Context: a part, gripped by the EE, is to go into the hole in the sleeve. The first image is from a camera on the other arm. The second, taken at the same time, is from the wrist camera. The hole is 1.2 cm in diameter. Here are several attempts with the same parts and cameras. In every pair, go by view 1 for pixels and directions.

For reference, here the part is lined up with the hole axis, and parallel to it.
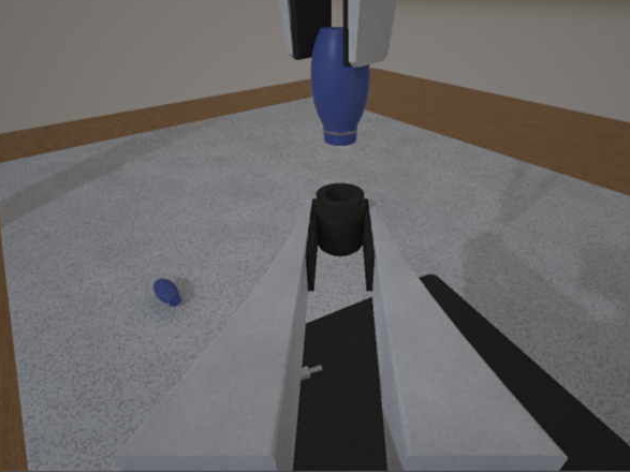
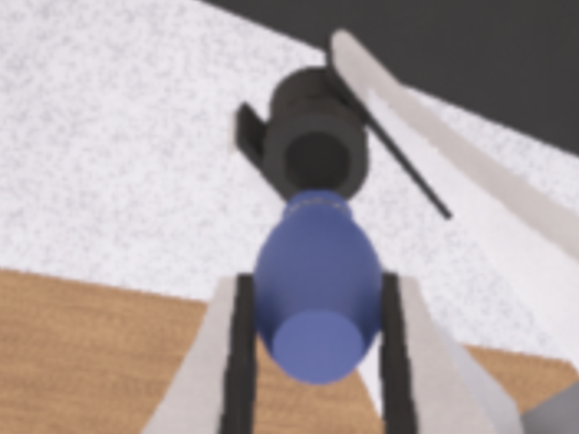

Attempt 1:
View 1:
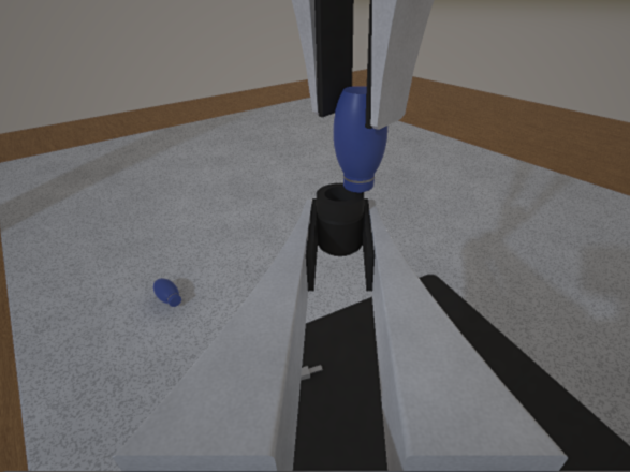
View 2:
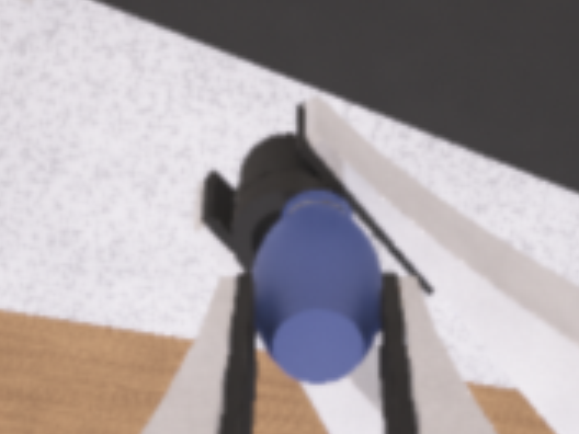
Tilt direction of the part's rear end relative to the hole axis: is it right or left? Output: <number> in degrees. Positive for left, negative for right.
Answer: 0
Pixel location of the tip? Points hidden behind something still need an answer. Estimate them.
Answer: (358, 185)
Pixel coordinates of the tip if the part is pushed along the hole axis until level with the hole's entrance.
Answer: (358, 192)
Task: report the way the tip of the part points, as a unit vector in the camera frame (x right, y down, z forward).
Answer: [0.00, 0.85, 0.52]

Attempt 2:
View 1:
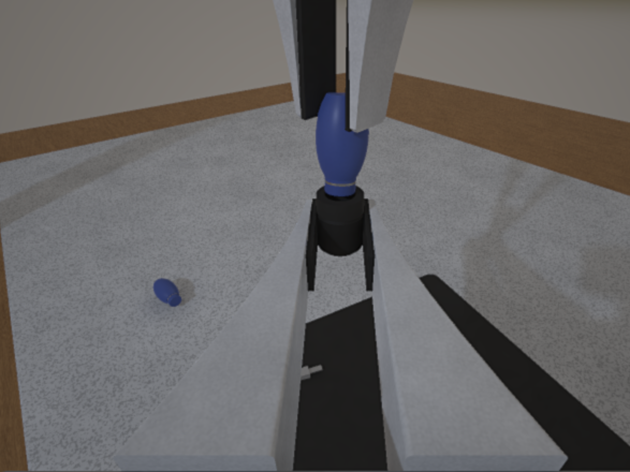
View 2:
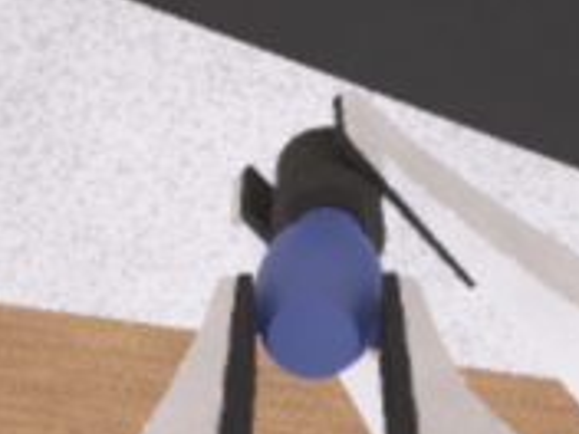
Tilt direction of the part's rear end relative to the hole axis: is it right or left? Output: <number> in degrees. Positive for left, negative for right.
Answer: -2
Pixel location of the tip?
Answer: (339, 191)
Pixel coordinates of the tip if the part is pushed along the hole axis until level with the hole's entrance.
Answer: (339, 193)
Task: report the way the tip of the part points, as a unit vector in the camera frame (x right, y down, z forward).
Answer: [-0.04, 0.92, 0.39]

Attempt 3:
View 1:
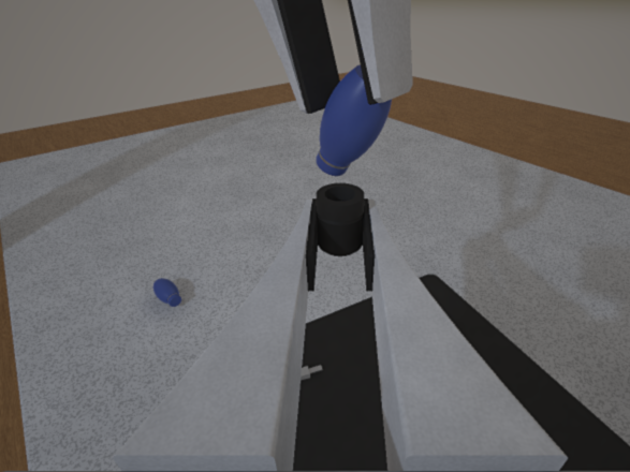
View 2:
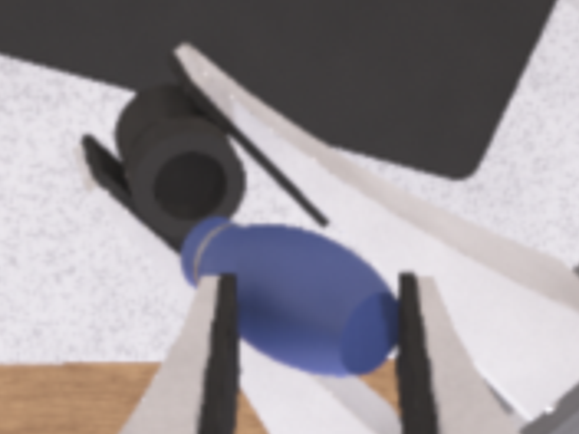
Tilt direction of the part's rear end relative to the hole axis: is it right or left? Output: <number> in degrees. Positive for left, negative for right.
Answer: -22
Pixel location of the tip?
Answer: (330, 165)
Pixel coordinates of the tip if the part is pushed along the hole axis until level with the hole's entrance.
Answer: (331, 198)
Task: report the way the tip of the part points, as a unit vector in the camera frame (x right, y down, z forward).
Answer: [-0.37, 0.63, 0.68]

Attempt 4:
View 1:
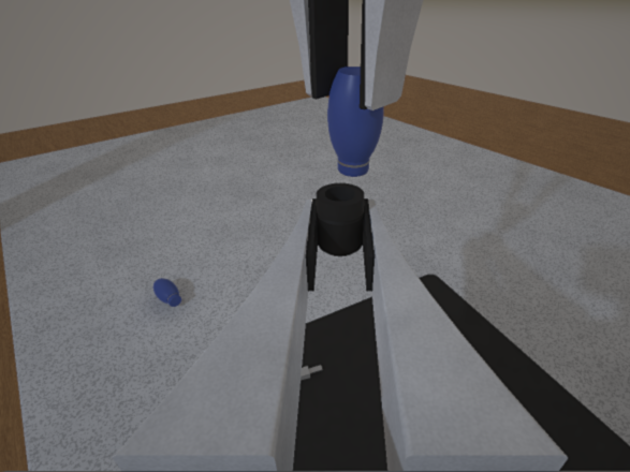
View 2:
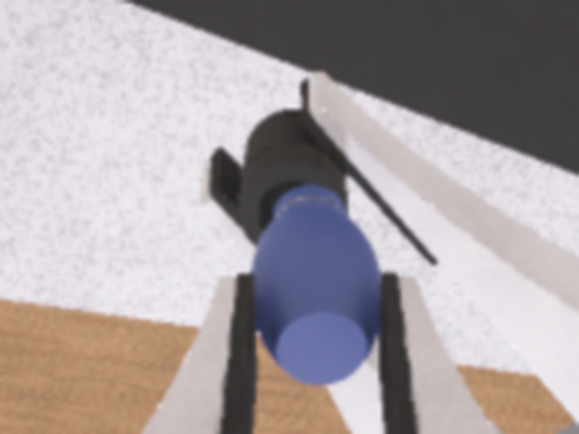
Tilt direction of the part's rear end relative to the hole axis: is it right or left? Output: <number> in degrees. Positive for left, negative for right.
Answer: -1
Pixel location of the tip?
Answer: (353, 169)
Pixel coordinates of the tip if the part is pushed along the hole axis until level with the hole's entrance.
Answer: (352, 191)
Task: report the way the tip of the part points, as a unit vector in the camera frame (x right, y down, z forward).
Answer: [-0.02, 0.82, 0.57]
